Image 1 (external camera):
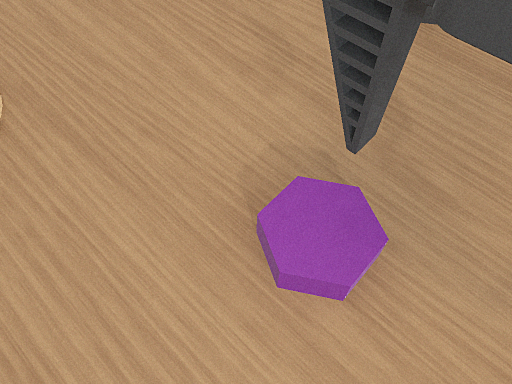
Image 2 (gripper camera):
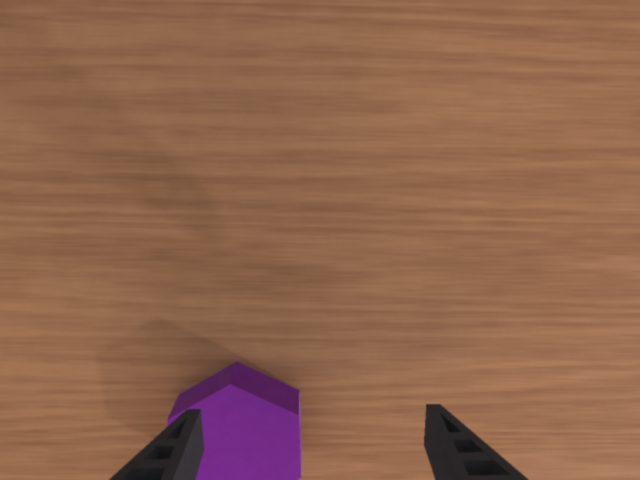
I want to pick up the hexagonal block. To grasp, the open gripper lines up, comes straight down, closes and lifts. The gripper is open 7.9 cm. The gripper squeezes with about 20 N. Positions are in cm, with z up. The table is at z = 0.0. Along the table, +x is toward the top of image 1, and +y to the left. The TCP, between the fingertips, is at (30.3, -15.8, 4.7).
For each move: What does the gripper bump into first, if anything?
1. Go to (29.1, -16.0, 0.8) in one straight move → The hexagonal block
